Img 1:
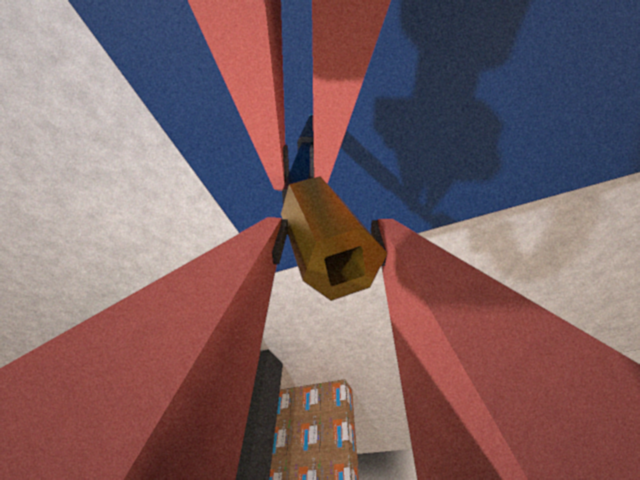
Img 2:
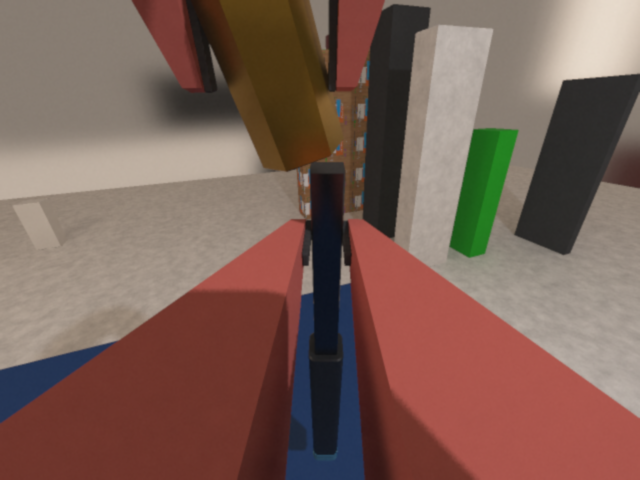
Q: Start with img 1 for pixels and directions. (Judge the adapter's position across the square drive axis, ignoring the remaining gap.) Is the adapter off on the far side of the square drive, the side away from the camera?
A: No

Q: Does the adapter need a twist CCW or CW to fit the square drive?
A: It needs a 10.9° twist CW.

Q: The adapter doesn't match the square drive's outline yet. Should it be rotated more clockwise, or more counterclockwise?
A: It should be rotated more clockwise.

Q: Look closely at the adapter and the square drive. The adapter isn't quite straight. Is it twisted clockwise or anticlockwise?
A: anticlockwise

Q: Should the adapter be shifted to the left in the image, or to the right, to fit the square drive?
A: It should be shifted to the left.

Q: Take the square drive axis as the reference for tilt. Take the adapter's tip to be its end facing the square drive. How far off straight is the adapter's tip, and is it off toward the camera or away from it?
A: 4.9°, away from the camera

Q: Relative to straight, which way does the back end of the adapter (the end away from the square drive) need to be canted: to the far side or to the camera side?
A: Far side

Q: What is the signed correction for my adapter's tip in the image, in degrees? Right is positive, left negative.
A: 15.9°
